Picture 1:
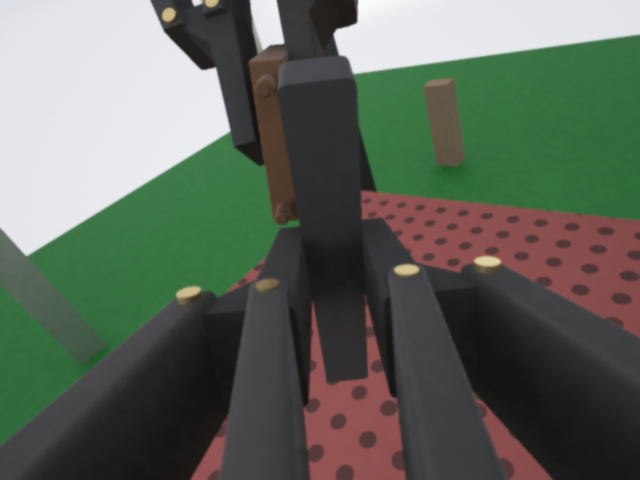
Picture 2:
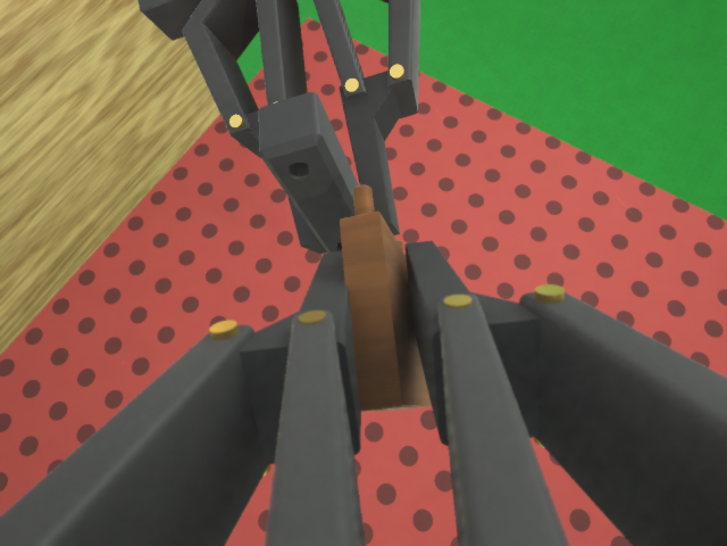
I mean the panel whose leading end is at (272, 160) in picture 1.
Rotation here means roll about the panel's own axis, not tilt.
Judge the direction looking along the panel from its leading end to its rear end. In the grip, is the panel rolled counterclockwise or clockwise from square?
clockwise
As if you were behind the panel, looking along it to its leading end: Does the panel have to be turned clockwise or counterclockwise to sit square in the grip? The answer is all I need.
clockwise
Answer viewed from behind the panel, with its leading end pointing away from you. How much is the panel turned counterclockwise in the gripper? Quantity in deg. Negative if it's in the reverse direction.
11
